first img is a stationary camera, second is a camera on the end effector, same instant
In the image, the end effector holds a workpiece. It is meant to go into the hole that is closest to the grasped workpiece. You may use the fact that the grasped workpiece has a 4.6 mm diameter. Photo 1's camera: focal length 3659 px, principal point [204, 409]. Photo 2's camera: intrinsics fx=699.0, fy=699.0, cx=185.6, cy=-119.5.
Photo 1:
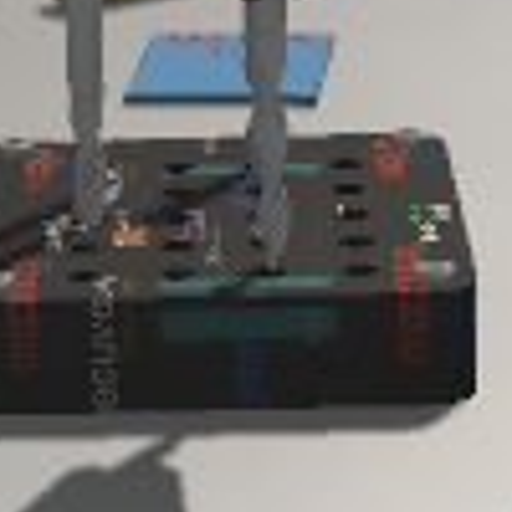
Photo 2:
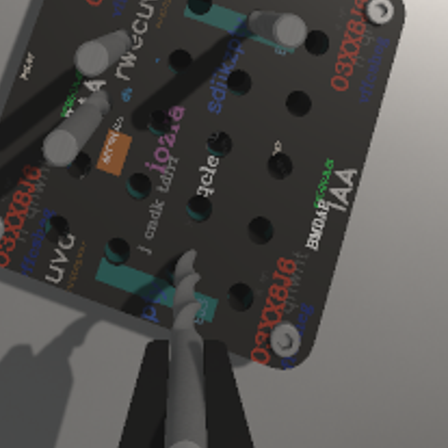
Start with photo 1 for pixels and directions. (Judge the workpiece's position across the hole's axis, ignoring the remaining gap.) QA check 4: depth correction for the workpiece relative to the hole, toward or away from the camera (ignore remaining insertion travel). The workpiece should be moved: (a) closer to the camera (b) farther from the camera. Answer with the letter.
a

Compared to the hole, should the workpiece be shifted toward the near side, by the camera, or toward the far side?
Toward the near side, 2.8 mm.
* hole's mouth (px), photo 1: [268, 272]
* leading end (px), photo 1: [274, 264]
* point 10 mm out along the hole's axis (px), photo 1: [267, 199]
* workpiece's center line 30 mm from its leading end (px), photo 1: [270, 44]
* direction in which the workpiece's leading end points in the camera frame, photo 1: [0.02, 0.93, 0.36]
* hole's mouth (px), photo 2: [178, 274]
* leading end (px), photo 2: [187, 260]
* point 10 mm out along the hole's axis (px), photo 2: [177, 296]
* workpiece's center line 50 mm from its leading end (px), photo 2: [185, 420]
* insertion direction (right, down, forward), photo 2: [0.00, 0.17, 0.98]
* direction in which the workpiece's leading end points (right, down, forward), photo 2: [0.01, 0.17, 0.99]
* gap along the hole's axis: 0.2 mm
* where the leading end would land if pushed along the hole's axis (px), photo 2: [187, 260]
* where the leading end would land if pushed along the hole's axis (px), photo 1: [274, 265]
